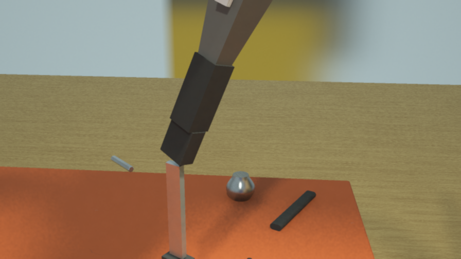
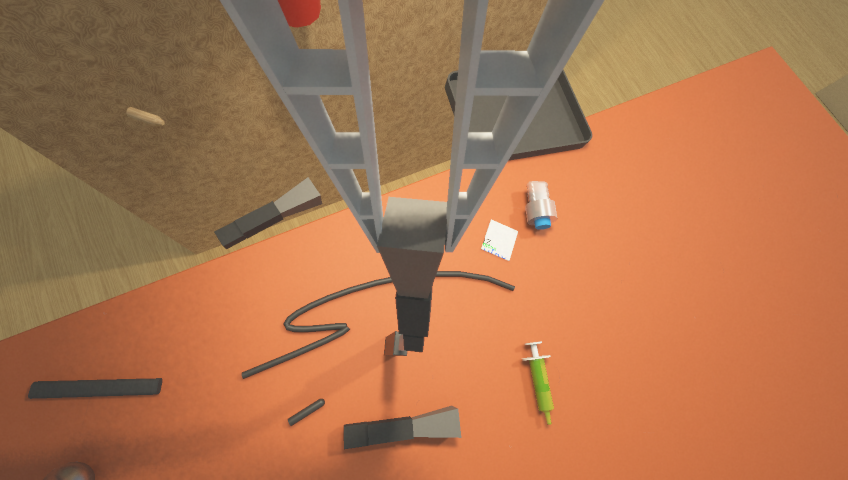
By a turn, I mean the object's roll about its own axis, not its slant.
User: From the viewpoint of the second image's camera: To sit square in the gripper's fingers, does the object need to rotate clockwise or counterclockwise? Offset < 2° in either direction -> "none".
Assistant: Counterclockwise
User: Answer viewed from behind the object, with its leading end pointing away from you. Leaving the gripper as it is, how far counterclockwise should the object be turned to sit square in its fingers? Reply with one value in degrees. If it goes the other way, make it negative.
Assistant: +8
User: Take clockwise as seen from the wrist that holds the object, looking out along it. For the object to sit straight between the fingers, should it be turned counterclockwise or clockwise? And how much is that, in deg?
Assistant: 8° counterclockwise
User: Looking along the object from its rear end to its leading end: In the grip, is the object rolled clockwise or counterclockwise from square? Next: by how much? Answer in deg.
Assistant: 8° clockwise
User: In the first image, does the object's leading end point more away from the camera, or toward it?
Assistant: Away
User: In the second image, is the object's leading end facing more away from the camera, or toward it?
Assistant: Away
